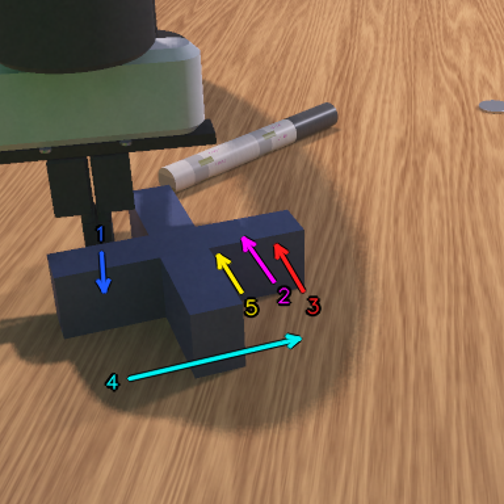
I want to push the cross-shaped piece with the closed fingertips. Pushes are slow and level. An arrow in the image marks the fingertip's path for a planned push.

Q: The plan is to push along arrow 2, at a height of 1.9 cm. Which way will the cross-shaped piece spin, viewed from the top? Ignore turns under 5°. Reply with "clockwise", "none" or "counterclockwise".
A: counterclockwise
